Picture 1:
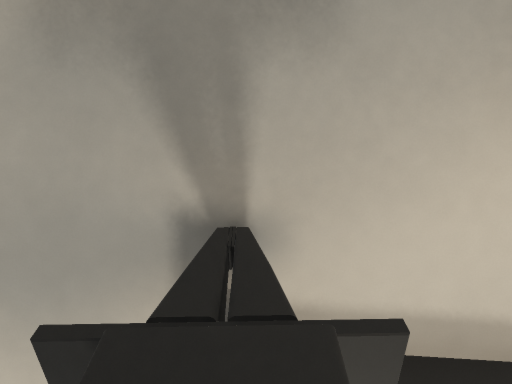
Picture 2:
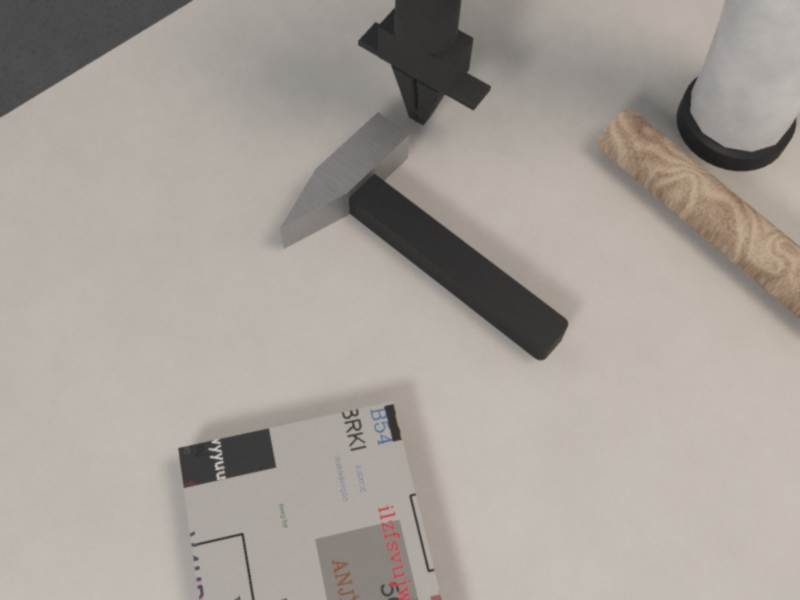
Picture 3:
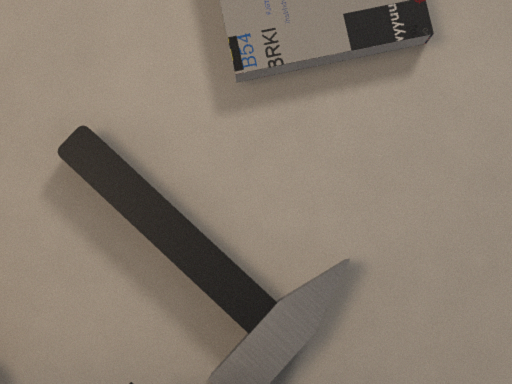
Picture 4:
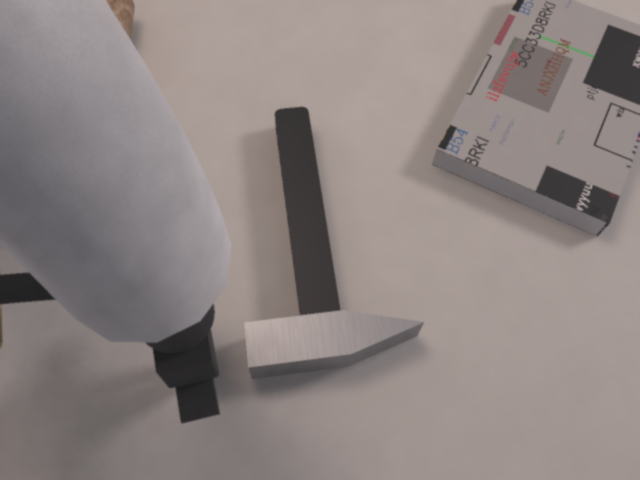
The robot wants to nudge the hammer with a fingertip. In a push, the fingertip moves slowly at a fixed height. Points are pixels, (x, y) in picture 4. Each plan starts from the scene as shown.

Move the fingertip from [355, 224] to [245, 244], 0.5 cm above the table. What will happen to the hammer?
It slides, and turns counterclockwise by about 40° (seen from above).

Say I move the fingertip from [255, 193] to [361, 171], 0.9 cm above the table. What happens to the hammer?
It slides, and turns clockwise by about 30° (seen from above).

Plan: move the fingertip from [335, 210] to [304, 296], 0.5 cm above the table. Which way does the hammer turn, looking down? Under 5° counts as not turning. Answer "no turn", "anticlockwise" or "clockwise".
anticlockwise

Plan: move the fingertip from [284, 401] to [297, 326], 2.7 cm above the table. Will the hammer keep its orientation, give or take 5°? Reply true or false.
false

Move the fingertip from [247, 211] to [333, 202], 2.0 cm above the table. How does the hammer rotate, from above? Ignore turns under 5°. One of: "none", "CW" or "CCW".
CW

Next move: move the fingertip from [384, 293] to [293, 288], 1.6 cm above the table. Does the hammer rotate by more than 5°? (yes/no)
yes

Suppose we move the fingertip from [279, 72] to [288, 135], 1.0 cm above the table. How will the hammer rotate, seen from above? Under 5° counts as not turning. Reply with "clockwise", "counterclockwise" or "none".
none
